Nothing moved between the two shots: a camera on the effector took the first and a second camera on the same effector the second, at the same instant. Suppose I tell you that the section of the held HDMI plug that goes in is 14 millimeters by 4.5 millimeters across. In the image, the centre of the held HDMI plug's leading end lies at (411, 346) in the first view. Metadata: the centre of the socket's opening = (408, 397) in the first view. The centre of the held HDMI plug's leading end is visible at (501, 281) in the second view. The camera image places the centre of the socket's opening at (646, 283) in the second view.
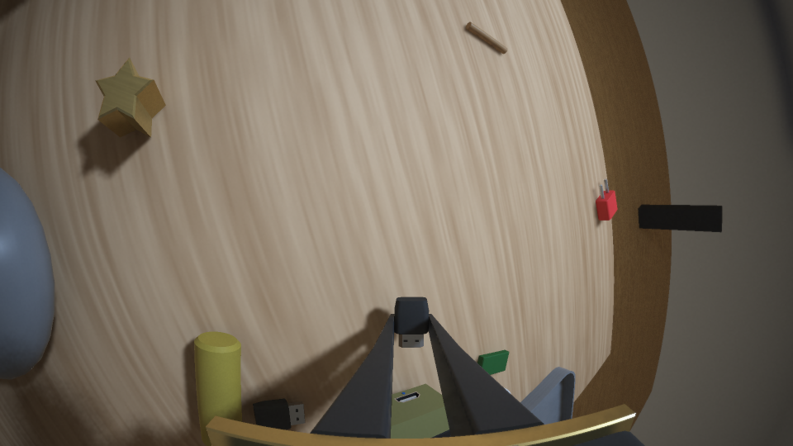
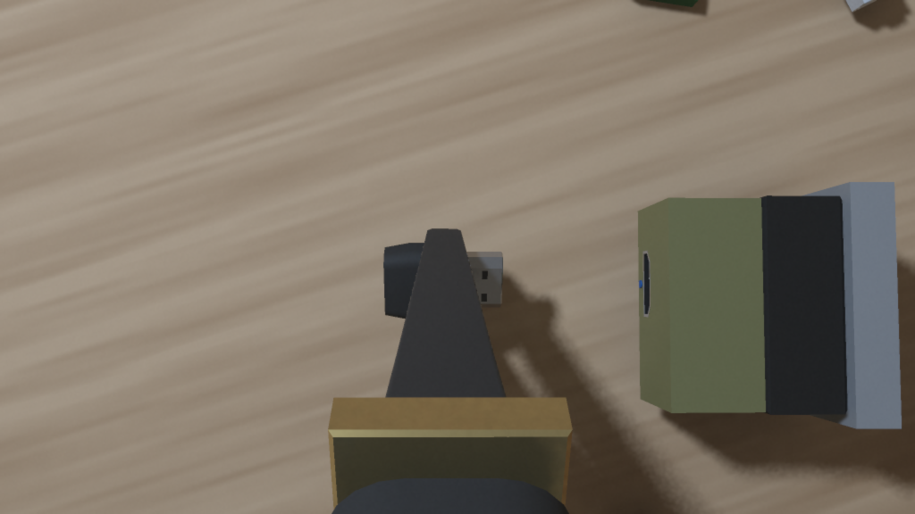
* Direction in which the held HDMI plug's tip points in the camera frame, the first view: [0.00, 1.00, 0.02]
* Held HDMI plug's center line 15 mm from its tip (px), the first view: (411, 321)
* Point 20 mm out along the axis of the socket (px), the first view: (409, 369)
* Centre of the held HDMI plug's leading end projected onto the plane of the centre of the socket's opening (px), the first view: (409, 397)
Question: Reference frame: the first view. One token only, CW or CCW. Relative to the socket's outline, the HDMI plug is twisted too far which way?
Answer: CW
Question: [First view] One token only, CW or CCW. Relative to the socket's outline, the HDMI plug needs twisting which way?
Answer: CCW
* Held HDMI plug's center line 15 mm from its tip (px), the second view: (439, 281)
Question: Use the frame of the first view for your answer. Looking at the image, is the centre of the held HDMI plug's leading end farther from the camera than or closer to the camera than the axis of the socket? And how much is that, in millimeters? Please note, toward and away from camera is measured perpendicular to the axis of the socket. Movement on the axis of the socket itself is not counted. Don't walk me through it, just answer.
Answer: 0.4 mm closer
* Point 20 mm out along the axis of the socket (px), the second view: (564, 283)
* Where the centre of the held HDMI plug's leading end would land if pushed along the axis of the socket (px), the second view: (647, 281)
